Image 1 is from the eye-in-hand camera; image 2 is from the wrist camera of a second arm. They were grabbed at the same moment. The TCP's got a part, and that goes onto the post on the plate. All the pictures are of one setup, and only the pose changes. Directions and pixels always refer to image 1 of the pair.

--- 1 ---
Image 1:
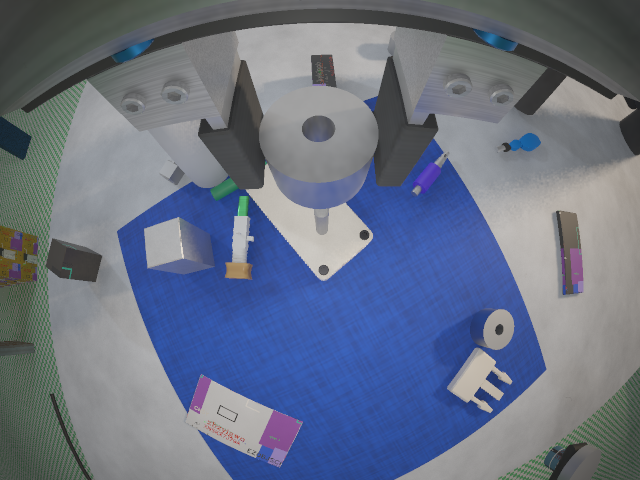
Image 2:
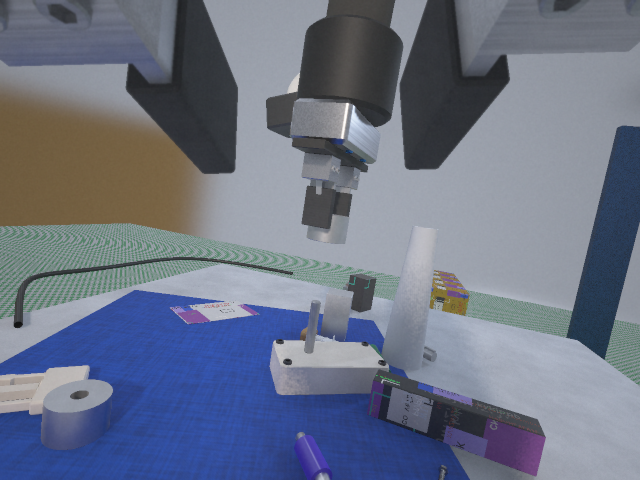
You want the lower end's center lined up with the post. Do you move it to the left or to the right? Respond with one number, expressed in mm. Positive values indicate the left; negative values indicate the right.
0.0
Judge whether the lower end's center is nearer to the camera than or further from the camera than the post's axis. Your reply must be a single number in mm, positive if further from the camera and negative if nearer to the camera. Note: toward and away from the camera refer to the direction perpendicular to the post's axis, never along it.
0.0
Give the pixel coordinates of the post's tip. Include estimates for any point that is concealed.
(321, 209)
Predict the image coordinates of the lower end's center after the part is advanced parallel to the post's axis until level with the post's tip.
(321, 209)

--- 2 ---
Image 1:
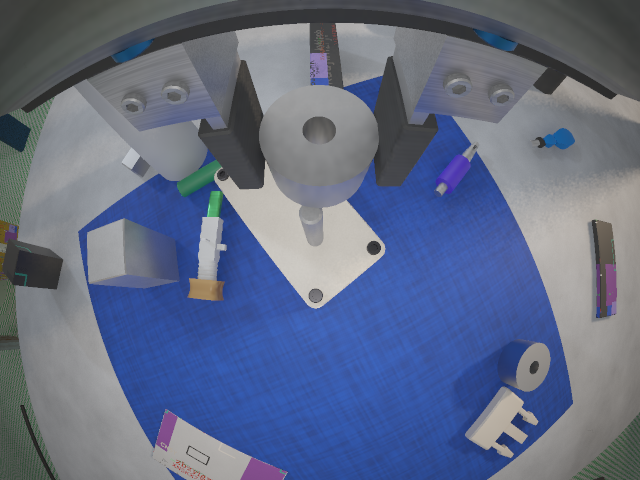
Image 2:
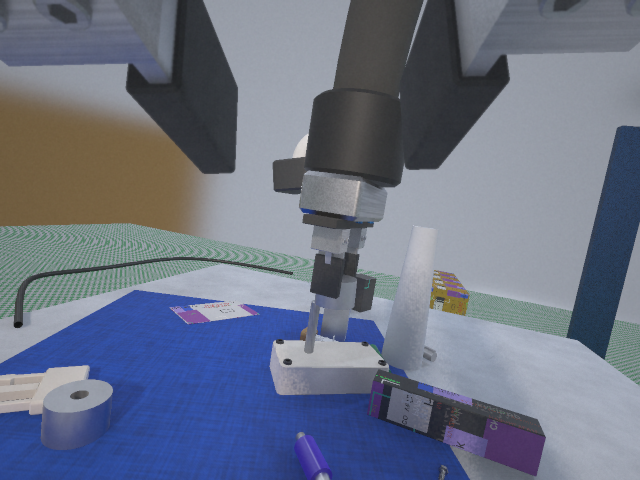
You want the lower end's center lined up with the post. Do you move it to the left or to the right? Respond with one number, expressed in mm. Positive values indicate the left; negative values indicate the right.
3.8
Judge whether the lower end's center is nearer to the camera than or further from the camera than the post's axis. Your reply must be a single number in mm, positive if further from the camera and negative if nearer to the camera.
15.5
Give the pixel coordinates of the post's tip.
(310, 212)
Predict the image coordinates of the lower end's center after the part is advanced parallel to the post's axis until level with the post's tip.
(318, 166)

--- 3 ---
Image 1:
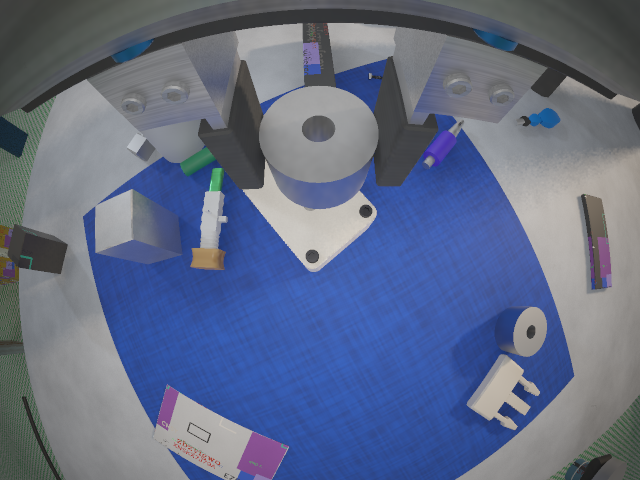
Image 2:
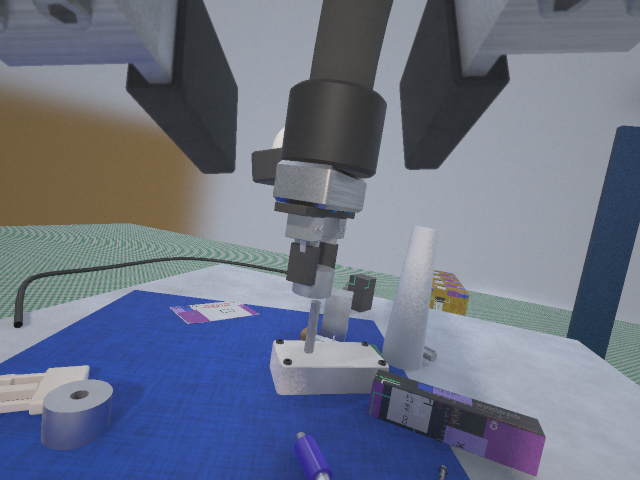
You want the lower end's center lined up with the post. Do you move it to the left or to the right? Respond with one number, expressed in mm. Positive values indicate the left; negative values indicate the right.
5.0
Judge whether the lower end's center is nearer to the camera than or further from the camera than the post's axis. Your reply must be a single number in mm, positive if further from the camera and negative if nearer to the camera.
-3.6
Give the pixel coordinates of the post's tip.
(304, 165)
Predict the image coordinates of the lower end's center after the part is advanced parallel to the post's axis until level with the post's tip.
(320, 173)

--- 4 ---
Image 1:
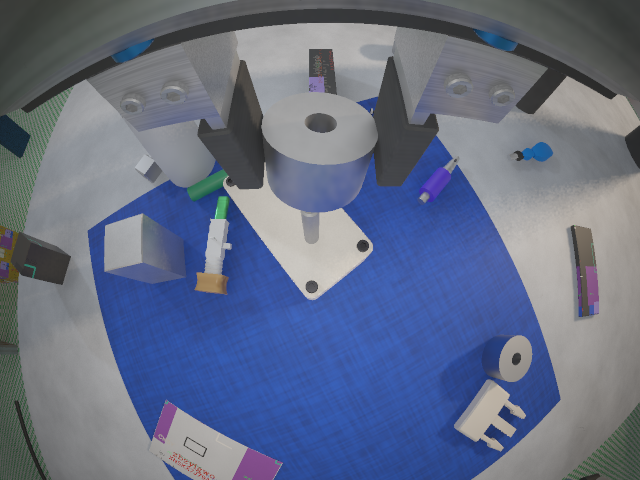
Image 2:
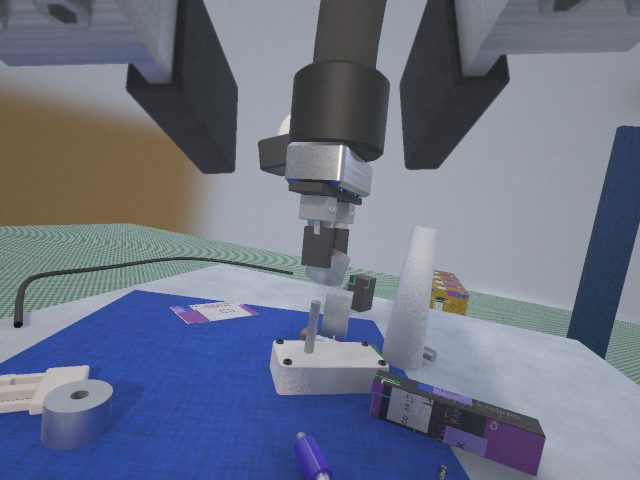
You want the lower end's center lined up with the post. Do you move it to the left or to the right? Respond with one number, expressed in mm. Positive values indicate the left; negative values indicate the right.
2.2
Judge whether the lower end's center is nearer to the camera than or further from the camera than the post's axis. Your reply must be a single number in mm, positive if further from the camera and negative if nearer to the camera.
3.3
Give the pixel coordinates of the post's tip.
(309, 207)
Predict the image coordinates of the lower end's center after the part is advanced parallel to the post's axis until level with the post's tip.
(315, 198)

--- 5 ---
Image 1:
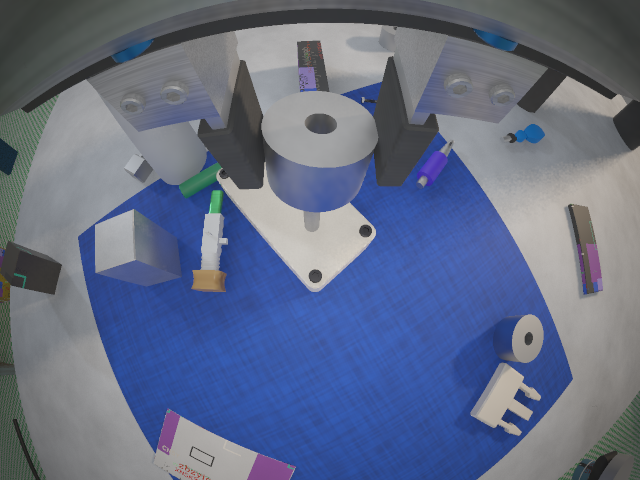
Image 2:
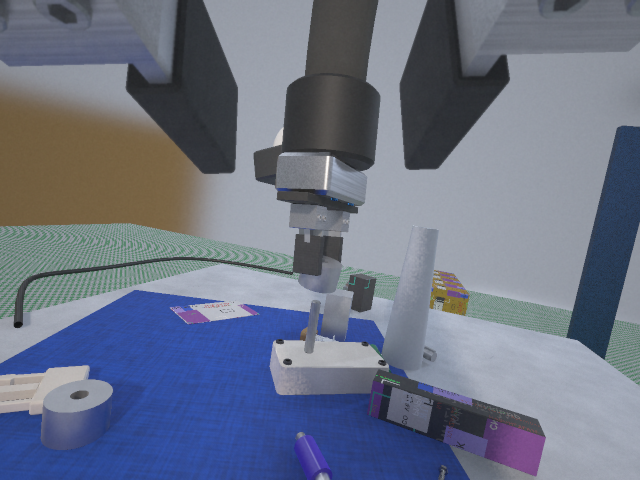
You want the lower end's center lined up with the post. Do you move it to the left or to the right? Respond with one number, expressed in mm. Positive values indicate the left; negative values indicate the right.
1.2
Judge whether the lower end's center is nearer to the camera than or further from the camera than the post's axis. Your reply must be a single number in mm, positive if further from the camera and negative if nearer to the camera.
-1.2
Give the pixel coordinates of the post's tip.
(311, 186)
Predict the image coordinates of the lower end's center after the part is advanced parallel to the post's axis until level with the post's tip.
(314, 189)

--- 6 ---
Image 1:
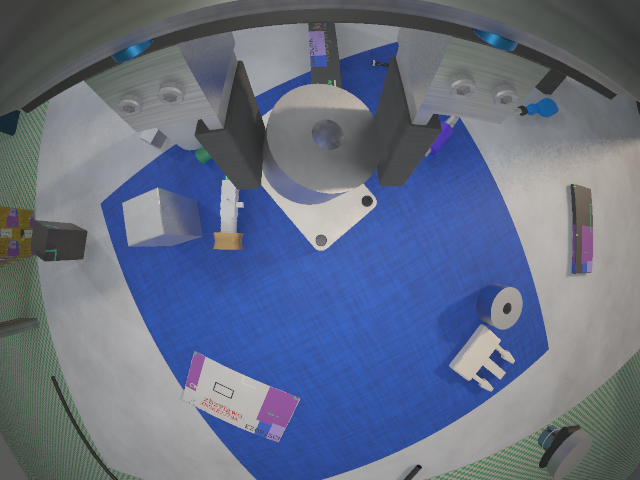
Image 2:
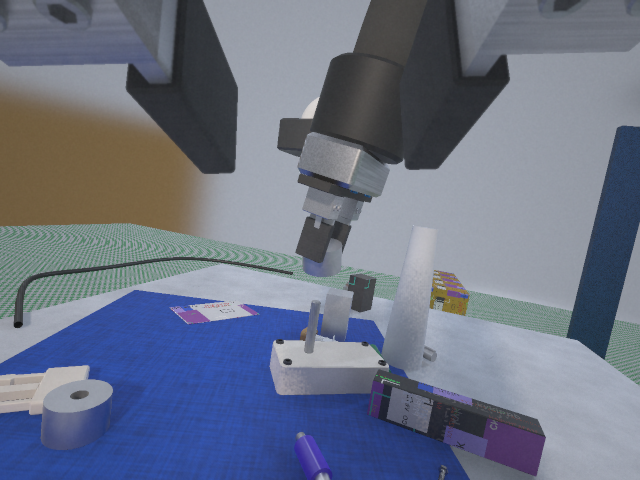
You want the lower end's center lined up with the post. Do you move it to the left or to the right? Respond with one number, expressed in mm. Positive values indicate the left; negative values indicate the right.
-2.5
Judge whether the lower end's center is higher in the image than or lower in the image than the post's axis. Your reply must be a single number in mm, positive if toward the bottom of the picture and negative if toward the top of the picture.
0.8
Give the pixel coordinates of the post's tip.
(317, 175)
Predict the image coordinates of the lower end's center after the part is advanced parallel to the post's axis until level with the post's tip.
(311, 177)
